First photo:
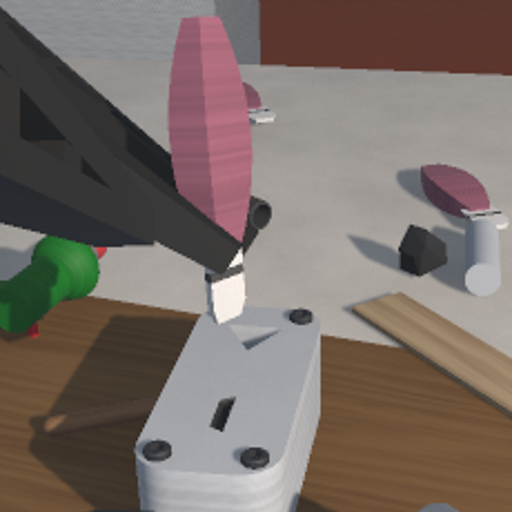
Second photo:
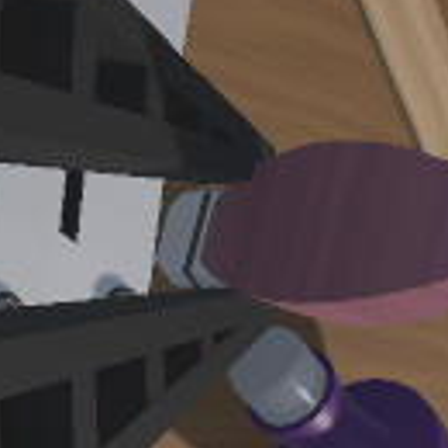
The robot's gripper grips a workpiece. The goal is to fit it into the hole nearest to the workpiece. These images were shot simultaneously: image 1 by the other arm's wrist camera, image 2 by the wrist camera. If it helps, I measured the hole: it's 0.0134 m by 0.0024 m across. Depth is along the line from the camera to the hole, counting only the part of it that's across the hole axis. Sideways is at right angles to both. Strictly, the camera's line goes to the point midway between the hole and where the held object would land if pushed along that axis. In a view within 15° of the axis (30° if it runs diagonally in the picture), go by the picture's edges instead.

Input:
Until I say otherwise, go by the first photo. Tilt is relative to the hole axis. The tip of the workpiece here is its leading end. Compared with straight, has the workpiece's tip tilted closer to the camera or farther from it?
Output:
Closer to the camera.
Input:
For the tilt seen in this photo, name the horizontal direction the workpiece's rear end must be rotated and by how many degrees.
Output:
Right, 2°
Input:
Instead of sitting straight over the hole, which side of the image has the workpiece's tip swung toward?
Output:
Right
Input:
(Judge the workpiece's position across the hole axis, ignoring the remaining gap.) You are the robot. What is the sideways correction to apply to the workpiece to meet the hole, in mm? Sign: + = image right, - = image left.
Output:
-2.0 mm
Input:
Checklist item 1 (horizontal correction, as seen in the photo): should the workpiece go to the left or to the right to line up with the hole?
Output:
Left
